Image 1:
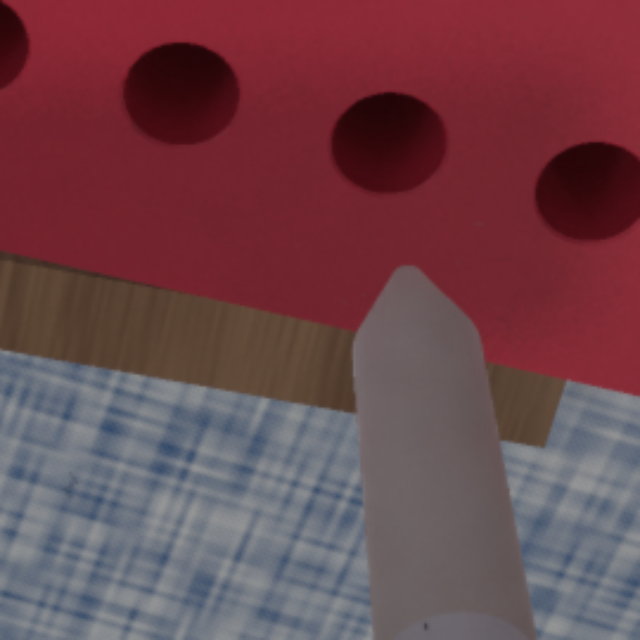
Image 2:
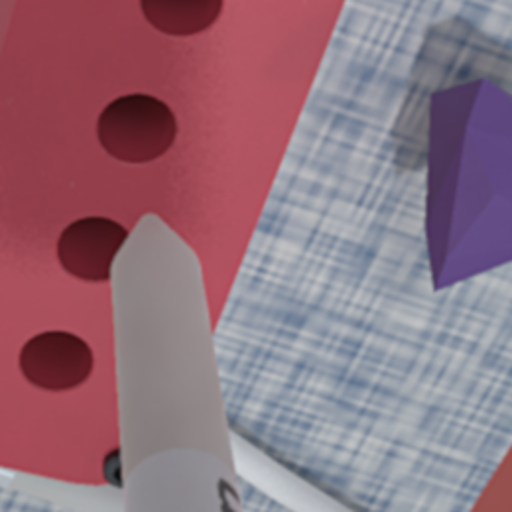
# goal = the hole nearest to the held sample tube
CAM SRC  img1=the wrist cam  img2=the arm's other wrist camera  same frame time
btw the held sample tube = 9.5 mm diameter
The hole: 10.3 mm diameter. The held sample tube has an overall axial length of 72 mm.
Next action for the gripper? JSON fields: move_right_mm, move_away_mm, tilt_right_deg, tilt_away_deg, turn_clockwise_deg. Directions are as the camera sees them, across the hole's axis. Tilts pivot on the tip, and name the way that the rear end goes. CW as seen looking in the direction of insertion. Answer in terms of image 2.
{"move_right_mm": -0.3, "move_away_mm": 0.0, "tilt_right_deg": 0, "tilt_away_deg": 0, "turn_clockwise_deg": 0}
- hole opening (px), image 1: (389, 145)
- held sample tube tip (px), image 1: (407, 277)
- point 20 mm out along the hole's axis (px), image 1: (408, 288)
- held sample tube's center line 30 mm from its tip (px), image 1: (448, 594)
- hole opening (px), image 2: (136, 130)
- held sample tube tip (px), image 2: (150, 222)
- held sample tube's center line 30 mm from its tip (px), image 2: (174, 437)
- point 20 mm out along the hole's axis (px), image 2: (148, 227)
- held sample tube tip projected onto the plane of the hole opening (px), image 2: (138, 130)
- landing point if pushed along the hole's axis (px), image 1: (389, 142)
